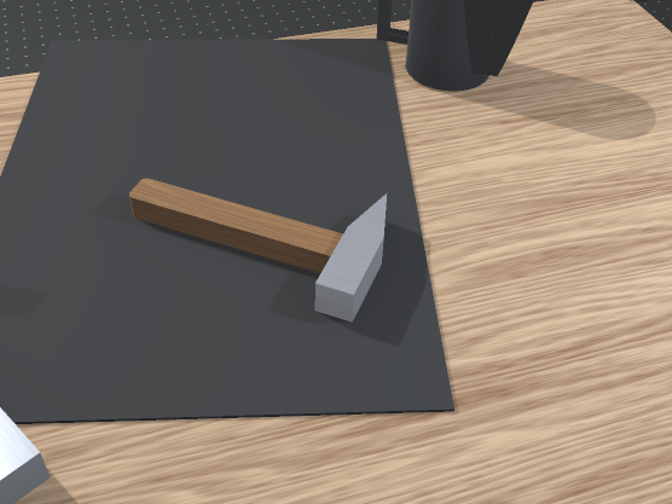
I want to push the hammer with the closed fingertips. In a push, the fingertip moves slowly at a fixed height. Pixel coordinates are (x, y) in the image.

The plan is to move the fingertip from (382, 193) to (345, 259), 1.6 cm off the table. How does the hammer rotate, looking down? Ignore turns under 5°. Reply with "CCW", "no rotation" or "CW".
CW
